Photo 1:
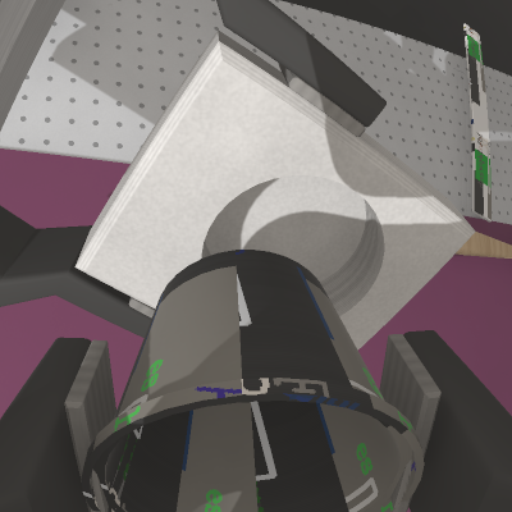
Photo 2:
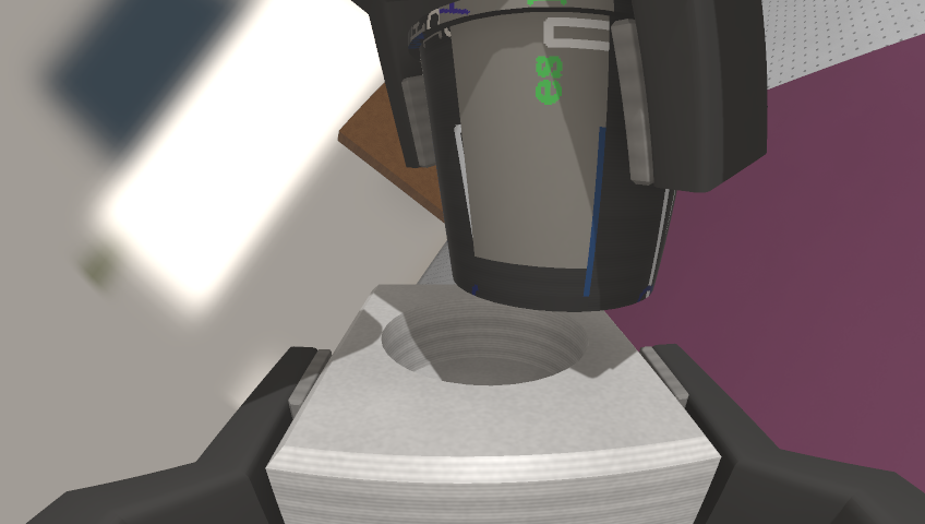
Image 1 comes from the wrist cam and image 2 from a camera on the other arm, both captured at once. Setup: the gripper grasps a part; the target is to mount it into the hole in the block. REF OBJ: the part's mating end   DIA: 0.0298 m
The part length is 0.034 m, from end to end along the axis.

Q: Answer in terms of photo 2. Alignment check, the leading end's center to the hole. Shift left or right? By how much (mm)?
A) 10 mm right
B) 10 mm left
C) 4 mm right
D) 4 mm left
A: B
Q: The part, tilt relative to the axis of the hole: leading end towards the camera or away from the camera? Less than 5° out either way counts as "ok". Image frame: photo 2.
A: ok
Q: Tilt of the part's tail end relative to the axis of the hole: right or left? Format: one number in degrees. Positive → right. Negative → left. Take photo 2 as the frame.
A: 0
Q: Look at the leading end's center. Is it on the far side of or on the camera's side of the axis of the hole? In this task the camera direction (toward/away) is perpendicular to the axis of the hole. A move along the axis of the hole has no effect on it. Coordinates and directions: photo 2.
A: camera's side
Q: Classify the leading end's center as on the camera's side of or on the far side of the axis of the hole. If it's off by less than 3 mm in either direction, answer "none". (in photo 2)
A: camera's side
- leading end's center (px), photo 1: (243, 323)
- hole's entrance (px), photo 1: (294, 261)
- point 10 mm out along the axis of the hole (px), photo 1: (302, 294)
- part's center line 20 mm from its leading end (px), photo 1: (249, 416)
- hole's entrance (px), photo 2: (485, 332)
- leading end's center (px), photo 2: (553, 275)
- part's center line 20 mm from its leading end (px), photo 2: (558, 137)
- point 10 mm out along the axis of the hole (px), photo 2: (486, 274)
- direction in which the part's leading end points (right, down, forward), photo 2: [0.00, 0.97, 0.25]
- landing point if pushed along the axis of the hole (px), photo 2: (548, 345)
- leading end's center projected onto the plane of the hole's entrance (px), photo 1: (240, 283)
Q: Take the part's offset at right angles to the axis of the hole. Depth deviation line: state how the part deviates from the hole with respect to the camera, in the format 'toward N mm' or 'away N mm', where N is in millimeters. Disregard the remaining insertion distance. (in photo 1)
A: away 3 mm
